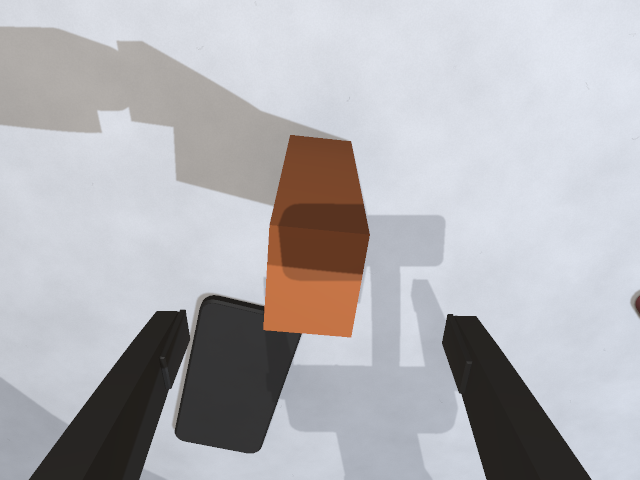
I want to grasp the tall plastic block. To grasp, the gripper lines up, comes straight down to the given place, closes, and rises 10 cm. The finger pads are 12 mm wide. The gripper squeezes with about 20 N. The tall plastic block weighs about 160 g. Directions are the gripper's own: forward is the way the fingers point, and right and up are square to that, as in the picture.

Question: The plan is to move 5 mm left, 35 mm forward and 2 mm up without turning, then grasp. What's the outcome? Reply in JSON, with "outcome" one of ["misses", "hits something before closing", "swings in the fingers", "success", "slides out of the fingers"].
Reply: {"outcome": "success"}

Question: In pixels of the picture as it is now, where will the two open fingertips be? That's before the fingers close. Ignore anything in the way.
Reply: (200, 258) and (409, 262)

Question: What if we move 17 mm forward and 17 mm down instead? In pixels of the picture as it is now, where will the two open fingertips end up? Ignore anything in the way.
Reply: (207, 330) and (425, 333)

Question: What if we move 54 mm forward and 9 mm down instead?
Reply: (225, 256) and (409, 259)

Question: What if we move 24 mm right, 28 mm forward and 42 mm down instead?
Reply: (279, 362) and (470, 365)

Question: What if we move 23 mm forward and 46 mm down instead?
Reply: (218, 377) and (412, 380)

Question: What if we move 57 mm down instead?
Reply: (208, 447) and (420, 450)

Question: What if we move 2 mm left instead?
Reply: (182, 324) and (438, 328)
